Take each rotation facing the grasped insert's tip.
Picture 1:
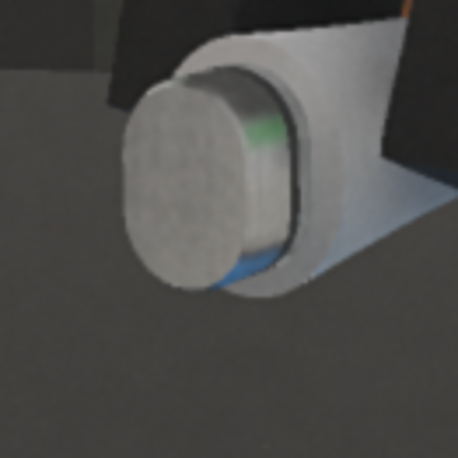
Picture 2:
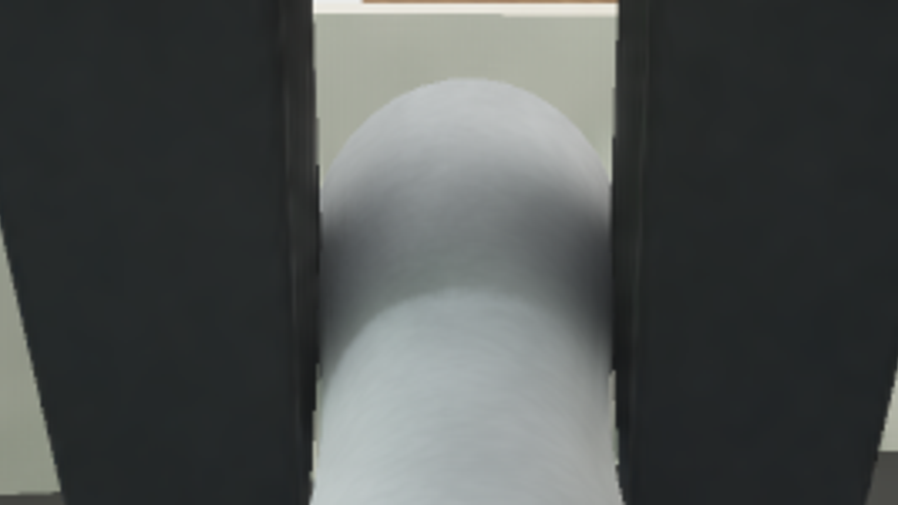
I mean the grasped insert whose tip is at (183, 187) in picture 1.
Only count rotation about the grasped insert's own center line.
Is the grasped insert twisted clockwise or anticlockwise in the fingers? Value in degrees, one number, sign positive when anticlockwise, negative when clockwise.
+4
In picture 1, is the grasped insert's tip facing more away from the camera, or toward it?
Toward
